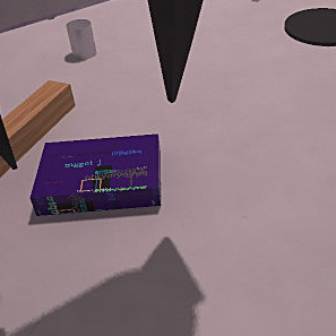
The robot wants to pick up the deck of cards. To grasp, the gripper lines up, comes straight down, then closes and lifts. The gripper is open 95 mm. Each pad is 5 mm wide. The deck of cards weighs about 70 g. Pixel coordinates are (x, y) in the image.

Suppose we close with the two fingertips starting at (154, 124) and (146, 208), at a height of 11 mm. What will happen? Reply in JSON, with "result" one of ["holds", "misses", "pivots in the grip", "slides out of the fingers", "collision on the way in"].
{"result": "holds"}
